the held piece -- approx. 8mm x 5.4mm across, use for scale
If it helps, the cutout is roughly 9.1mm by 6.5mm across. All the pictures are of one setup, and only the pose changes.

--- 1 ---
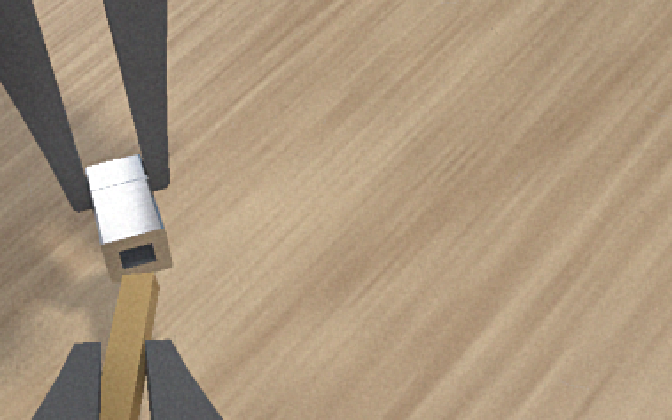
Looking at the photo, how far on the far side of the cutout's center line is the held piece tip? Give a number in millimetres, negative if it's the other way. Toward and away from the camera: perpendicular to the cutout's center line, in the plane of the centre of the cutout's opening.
-2.2
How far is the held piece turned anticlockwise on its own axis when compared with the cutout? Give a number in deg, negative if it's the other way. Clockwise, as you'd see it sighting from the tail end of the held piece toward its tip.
4

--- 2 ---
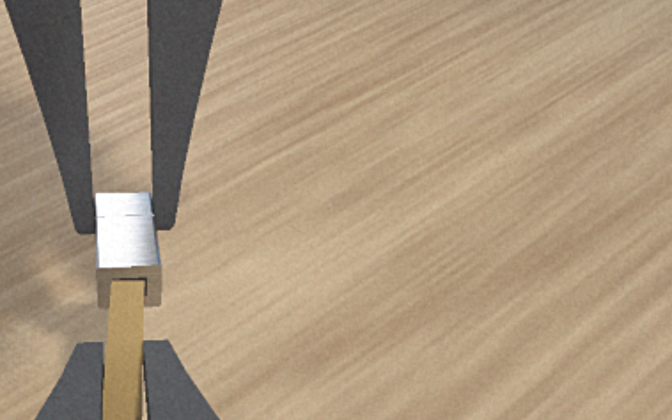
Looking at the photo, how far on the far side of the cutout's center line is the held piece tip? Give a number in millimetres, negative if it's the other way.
-5.9
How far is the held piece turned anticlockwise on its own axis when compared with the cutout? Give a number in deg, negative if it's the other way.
0

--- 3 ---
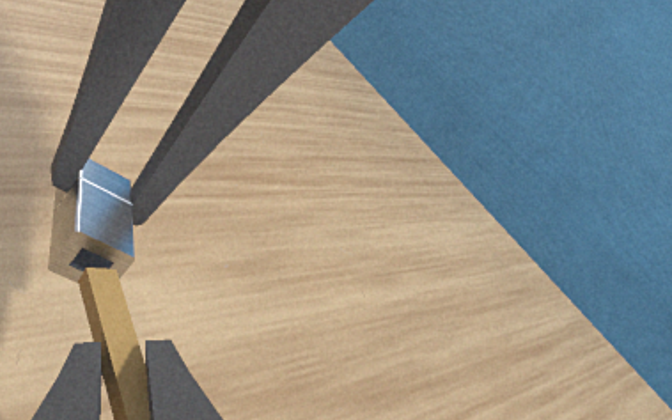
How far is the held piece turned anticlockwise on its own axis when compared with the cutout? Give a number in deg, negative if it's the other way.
10

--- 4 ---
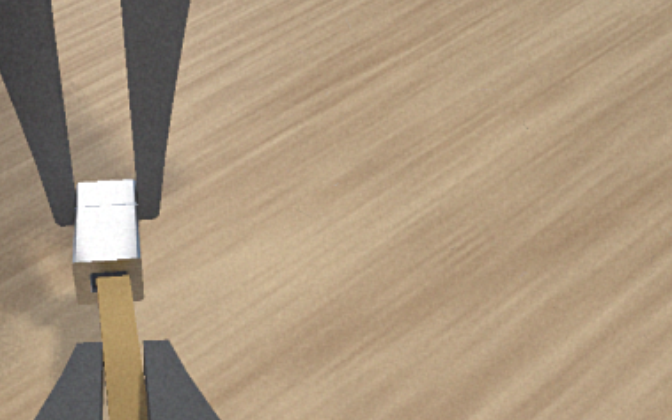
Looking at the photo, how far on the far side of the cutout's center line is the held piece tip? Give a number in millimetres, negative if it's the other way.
-0.8
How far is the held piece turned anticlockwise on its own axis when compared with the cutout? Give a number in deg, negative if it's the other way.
-3

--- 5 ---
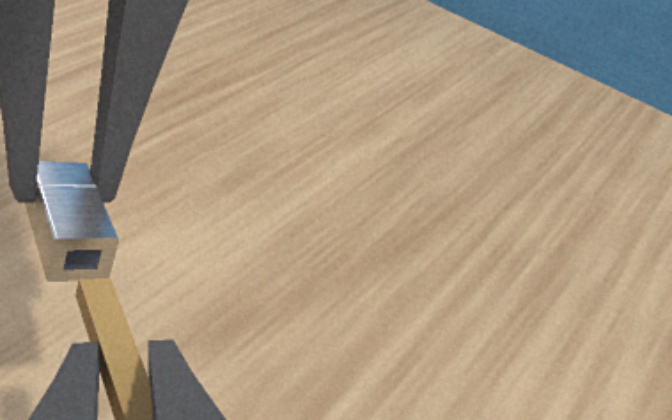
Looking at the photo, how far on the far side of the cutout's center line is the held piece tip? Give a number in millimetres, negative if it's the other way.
0.4
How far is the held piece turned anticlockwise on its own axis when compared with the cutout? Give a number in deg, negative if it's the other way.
0

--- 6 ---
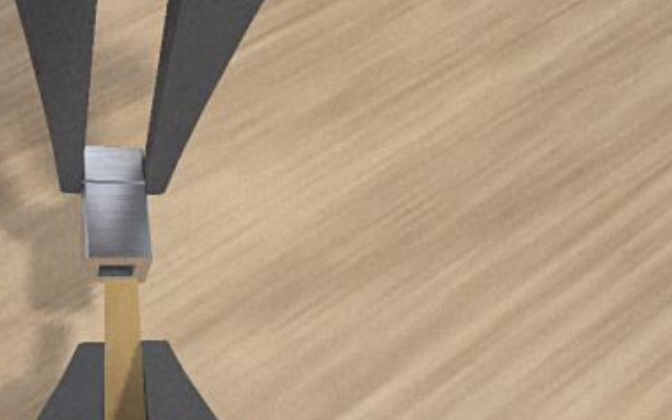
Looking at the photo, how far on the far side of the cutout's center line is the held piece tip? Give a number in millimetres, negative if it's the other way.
-4.8
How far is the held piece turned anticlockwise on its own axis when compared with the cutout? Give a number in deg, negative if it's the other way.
8

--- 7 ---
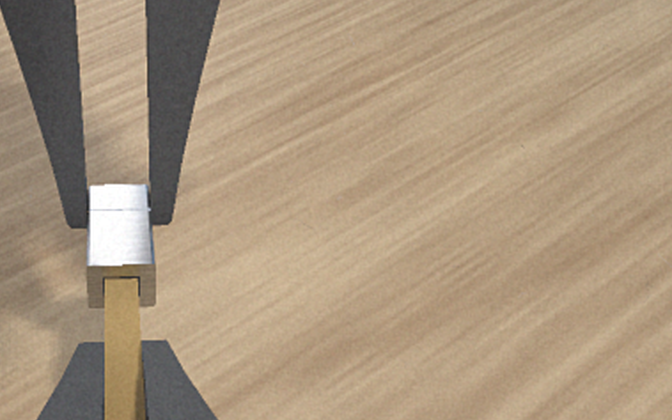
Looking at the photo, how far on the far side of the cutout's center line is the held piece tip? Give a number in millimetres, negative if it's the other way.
0.0
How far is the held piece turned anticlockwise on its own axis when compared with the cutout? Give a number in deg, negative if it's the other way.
0

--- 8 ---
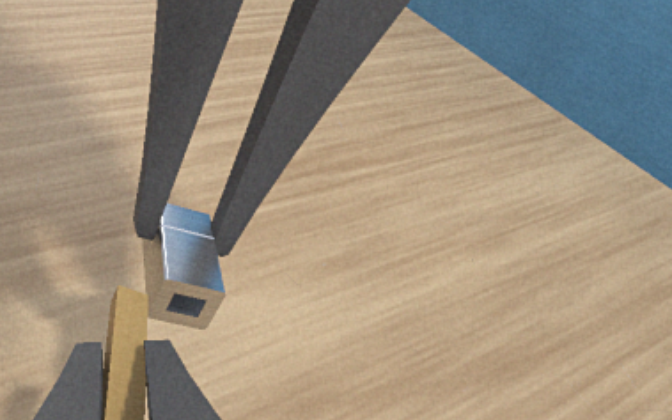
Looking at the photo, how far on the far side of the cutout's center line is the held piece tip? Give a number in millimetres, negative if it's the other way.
-7.5
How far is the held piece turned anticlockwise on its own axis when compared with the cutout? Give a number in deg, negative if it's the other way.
-2
